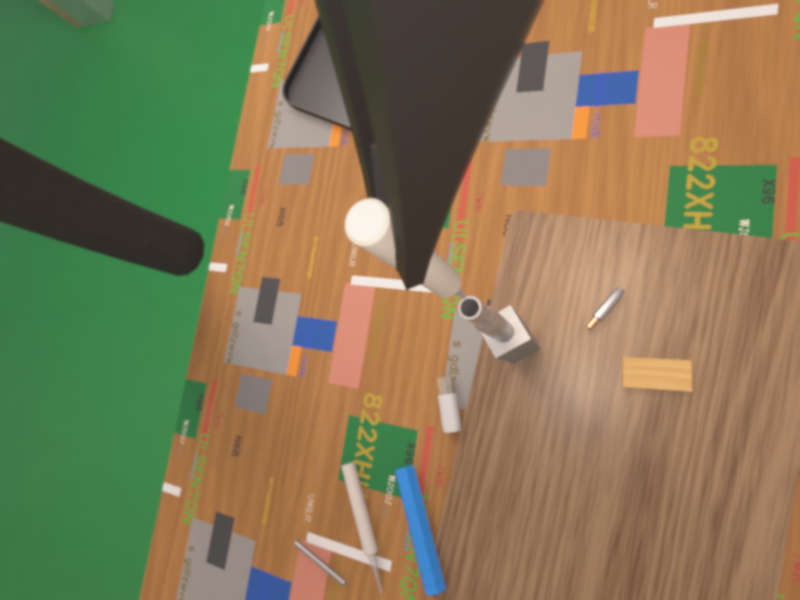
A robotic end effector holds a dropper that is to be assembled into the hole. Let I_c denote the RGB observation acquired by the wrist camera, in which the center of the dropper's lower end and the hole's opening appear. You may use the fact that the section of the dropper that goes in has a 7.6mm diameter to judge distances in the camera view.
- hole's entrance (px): [469, 307]
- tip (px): [464, 296]
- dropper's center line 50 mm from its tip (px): [433, 273]
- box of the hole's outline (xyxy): [460, 298, 478, 316]
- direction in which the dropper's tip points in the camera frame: [0.36, 0.16, 0.92]
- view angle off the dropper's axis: 17 degrees
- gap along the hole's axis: 0.2 mm
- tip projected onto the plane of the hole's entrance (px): [464, 296]
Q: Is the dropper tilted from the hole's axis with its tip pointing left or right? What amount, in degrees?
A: 0 degrees
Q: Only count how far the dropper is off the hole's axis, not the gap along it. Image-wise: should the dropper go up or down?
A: Down
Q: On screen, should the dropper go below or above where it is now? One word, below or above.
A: below
